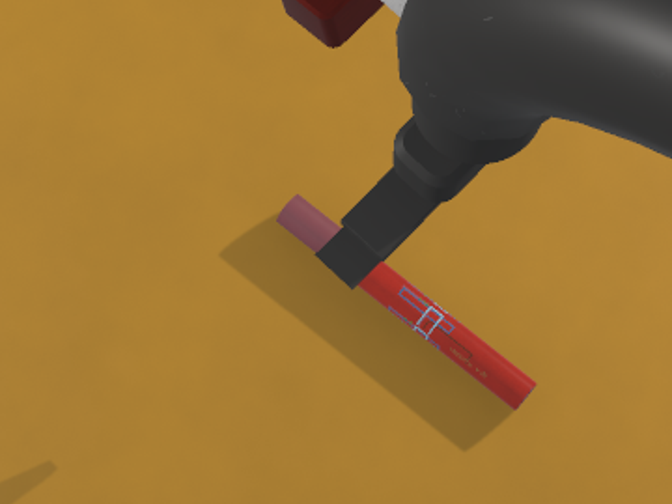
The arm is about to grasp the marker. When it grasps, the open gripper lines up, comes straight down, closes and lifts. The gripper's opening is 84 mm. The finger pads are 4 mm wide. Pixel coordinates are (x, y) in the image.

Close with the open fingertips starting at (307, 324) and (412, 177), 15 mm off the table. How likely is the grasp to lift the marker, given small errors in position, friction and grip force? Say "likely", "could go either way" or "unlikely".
unlikely
